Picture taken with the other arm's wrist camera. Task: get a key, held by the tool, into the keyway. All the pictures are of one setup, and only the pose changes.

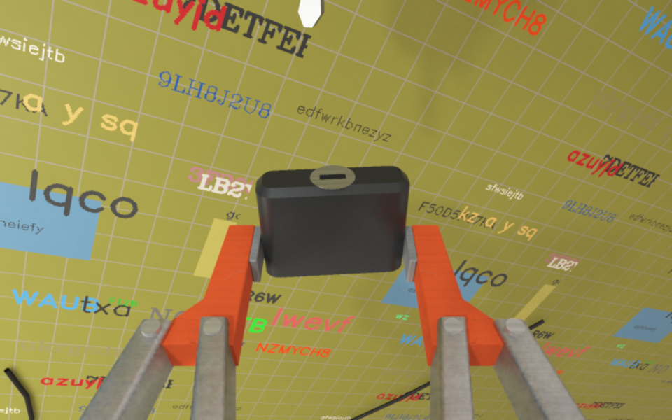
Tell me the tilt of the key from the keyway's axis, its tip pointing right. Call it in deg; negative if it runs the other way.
0.7

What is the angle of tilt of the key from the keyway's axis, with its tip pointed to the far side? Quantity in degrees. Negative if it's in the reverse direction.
-2.2

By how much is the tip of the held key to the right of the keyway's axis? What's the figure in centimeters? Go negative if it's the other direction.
-0.48

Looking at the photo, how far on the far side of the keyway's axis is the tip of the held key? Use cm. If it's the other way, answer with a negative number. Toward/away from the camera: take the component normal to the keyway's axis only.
-0.02

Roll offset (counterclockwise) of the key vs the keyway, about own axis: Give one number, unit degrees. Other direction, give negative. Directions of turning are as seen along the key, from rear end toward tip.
-29.7

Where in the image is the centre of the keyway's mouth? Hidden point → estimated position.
(332, 176)

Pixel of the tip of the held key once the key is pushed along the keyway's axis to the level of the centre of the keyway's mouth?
(315, 177)

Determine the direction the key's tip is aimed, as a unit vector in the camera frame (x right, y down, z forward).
[0.02, 0.83, 0.56]

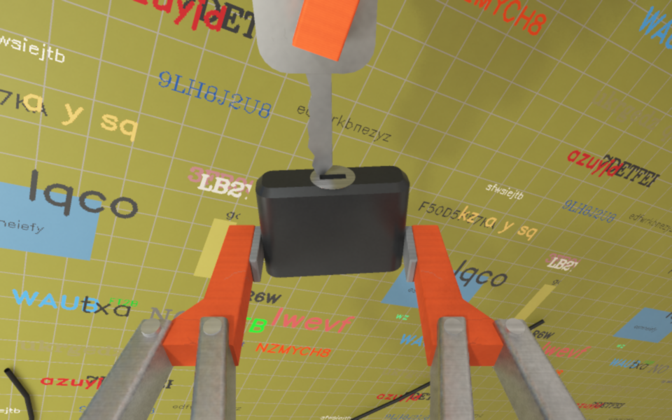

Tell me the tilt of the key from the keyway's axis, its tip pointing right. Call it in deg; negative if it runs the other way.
-0.1

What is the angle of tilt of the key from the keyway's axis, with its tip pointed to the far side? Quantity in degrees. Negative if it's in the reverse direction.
3.4

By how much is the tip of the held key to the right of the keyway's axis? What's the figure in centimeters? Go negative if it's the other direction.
-0.34

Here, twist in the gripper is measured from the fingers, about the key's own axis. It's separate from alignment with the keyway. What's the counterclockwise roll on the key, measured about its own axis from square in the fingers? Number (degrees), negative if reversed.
-5.0

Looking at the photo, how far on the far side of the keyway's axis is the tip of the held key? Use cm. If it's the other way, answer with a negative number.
0.21

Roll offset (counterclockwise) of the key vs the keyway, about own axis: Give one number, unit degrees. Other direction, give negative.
-5.0

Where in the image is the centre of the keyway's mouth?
(332, 176)

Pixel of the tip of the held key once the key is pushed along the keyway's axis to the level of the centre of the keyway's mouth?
(320, 173)

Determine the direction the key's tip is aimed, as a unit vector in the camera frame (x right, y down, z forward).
[0.00, 0.77, 0.64]
